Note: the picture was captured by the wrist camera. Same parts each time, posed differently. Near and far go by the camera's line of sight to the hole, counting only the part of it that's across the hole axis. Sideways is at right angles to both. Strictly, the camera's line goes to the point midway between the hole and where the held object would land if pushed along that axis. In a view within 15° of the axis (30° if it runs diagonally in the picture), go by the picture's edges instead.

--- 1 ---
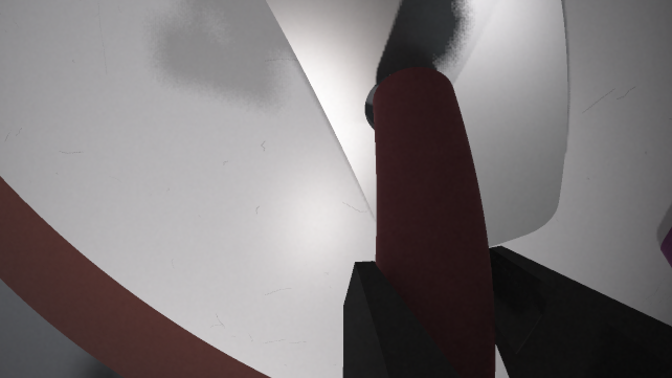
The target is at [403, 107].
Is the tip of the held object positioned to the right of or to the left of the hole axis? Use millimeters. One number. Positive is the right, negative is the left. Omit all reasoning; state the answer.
+4.3
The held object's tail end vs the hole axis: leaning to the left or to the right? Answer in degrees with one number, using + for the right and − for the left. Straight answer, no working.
-6
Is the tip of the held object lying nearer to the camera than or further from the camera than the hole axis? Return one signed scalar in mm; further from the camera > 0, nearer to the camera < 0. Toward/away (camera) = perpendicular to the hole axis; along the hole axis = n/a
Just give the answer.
-6.1

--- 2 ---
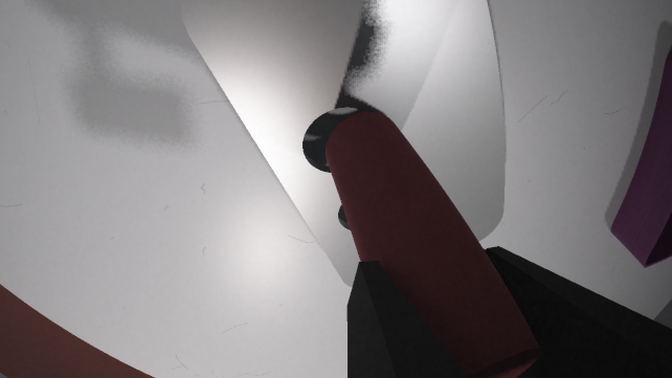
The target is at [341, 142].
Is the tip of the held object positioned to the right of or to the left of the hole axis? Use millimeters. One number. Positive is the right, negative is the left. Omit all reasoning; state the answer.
+6.8
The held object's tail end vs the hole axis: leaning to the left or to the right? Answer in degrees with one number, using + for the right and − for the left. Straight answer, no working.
+2

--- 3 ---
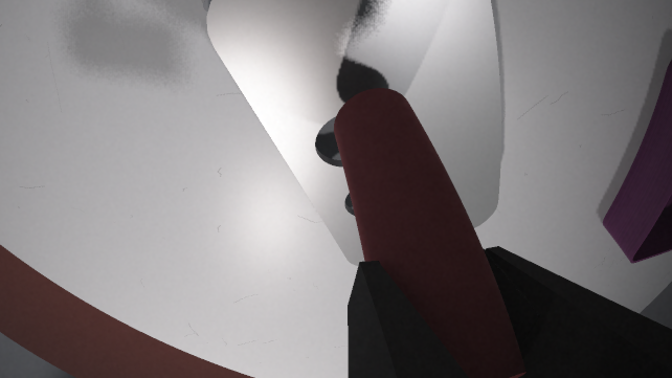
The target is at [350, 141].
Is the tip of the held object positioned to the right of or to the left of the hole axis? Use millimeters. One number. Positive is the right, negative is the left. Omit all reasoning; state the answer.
+10.6
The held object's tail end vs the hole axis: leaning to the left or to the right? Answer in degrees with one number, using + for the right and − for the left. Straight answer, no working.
0
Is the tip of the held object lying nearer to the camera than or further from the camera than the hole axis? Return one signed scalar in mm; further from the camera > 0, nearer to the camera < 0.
-15.3
